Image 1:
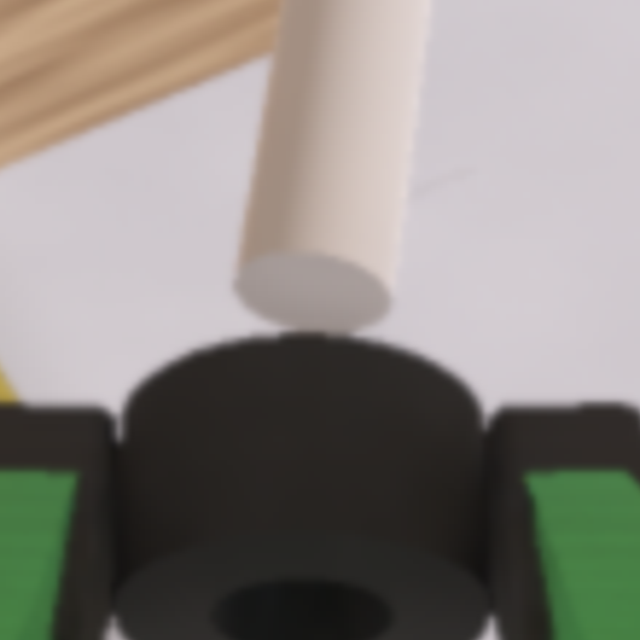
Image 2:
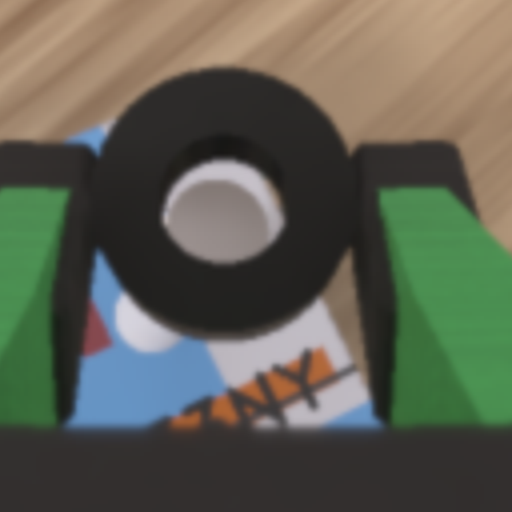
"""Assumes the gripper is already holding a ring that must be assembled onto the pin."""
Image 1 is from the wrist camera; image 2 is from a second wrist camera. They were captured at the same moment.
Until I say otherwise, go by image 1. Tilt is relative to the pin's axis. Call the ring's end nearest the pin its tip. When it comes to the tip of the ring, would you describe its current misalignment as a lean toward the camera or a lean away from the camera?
Away
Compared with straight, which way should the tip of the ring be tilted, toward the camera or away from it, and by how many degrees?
Toward the camera, 2°
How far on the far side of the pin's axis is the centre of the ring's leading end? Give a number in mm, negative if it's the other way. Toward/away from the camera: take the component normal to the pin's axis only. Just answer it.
-0.5
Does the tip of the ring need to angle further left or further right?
Further right
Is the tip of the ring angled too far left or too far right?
Too far left
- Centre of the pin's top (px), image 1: [312, 294]
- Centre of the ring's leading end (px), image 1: [302, 424]
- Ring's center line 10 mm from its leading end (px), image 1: [302, 610]
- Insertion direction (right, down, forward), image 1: [0.13, -0.85, 0.51]
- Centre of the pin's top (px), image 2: [217, 230]
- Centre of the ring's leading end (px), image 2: [223, 220]
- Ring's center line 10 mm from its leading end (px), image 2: [223, 198]
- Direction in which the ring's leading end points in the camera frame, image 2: [0.00, 0.24, 0.97]
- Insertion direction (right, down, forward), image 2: [-0.13, 0.27, 0.95]
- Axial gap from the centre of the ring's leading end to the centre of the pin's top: 7.6 mm
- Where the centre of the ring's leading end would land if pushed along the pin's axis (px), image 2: [210, 237]
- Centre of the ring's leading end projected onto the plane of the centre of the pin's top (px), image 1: [322, 290]
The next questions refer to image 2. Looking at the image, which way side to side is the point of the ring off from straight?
Right
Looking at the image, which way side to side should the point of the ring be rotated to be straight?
Left
